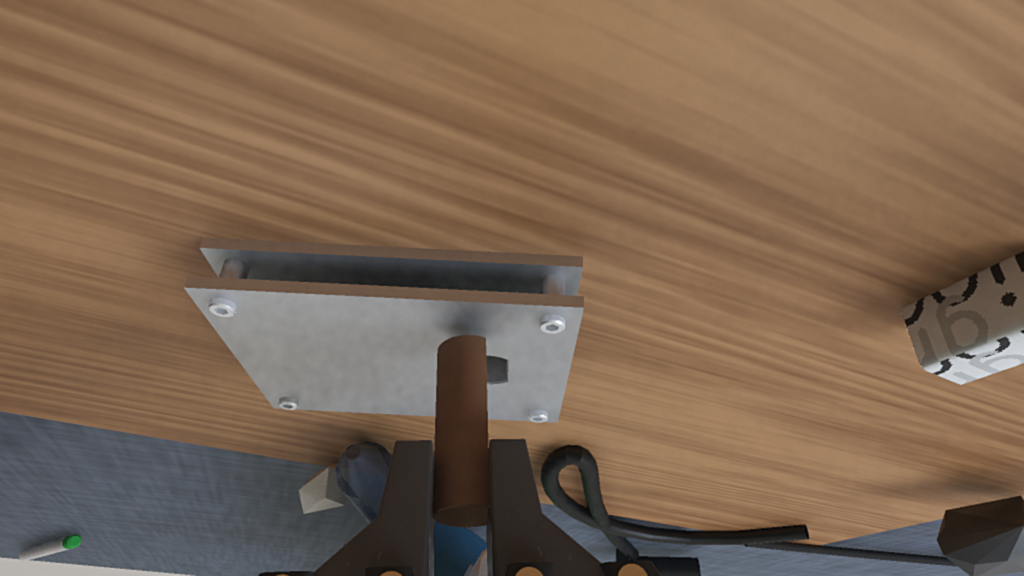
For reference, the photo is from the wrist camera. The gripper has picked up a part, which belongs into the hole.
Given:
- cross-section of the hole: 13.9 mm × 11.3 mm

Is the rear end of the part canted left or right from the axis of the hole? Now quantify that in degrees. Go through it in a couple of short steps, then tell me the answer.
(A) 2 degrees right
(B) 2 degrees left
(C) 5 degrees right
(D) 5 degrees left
Tip at (467, 350)
30 mm back along its center line: (468, 500)
If it were straight, that would be at (453, 503)
The difference has a component of 14.4 px right
At about 5.78 px/mm, that's 14.4 / 5.78 = 2.5 mm
Its rear end leans asin(2.5 / 30) = 5° that way, so its tip points left
Answer: C

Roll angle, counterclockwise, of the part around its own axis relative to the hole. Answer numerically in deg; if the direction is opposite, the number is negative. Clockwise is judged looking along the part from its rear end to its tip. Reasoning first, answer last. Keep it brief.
Across its tip, its midline runs from (443, 350) to (491, 350)
Matched to the hole, that would run from (444, 350) to (491, 349)
So it's rolled about 2° clockwise
Answer: -2

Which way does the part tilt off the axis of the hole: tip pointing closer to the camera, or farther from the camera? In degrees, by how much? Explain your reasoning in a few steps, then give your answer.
If it were straight, the part would be seen about 63° from end-on
It's seen about 59° from end-on
Its rear end leans 63 - 59 = 4° closer to the camera, so its tip points farther from the camera
Answer: farther, 4 degrees

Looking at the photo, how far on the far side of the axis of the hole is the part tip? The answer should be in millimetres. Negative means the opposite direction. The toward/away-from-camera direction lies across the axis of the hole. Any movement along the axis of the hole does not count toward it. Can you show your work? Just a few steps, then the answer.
Tip at (467, 350), hole at (487, 370)
Gap along the axis ≈ 3.4 mm
Pushed straight in, it lands at (469, 335)
Its miss has a component of 33.6 px closer to the camera
Scale that way ≈ 2.15 px/mm
Offset = 33.6 / 2.15 = 15.6 mm
Answer: -15.6
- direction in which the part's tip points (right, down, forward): [-0.04, -0.80, 0.60]
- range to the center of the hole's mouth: 14.3 cm
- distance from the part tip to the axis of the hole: 16.3 mm
